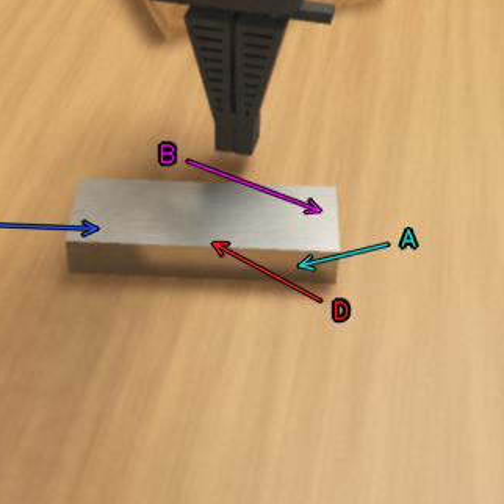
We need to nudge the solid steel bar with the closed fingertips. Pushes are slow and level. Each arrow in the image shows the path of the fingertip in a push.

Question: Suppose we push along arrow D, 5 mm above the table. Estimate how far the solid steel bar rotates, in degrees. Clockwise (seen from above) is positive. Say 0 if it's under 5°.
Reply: -15
